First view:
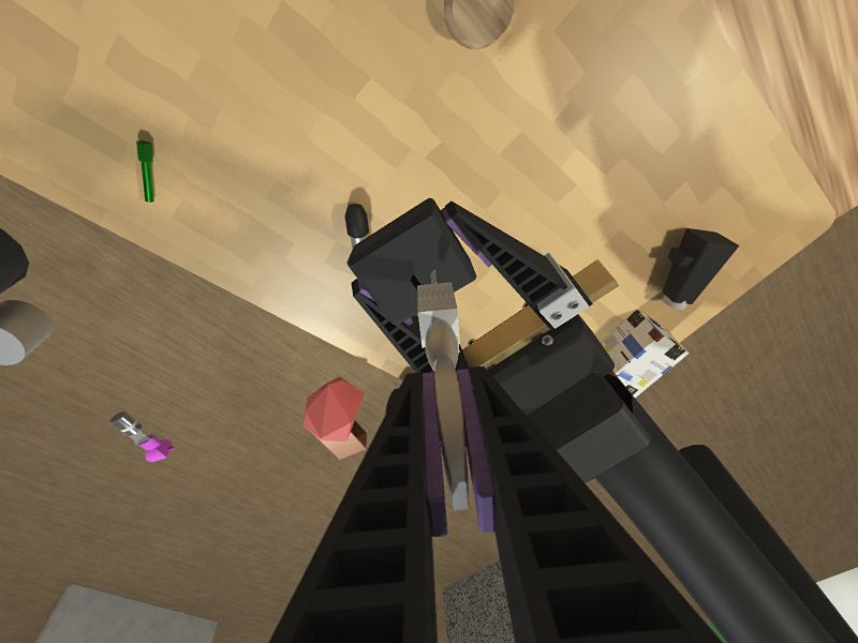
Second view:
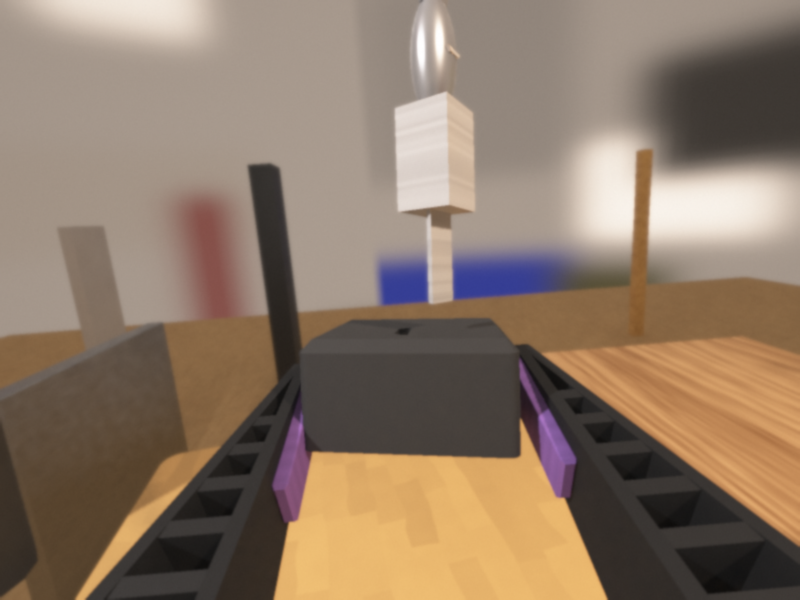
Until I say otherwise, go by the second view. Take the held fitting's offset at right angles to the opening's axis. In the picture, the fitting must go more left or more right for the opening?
More left
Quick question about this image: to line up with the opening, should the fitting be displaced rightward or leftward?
It should be displaced leftward.
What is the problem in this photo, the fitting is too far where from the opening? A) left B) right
B
